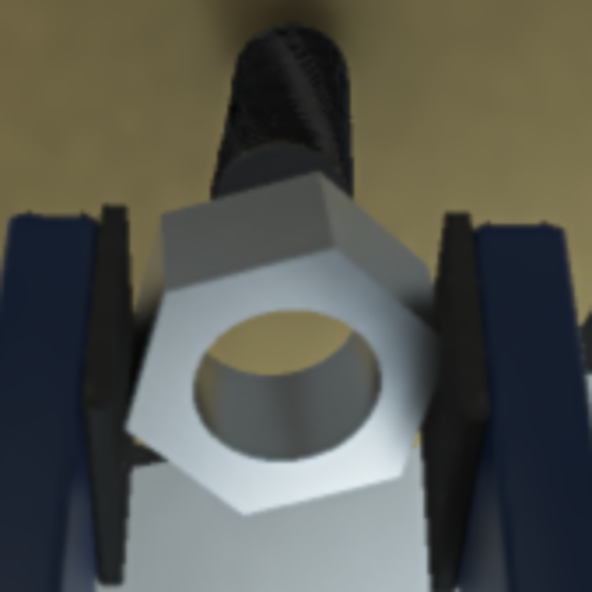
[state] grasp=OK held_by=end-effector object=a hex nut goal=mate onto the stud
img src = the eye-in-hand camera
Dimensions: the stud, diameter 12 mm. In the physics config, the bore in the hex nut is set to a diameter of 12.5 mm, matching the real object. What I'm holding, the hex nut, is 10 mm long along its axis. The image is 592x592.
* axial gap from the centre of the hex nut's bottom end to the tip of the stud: 18.3 mm

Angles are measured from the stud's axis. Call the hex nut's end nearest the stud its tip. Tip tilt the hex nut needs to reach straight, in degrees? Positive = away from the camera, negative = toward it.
+10°
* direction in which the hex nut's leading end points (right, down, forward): [-0.04, -0.55, 0.83]
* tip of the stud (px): (281, 213)
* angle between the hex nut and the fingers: 15°

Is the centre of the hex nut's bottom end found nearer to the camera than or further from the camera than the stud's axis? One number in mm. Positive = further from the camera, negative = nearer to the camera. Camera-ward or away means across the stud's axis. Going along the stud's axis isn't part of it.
0.1
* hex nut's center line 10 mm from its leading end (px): (286, 386)
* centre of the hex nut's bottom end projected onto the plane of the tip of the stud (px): (281, 214)
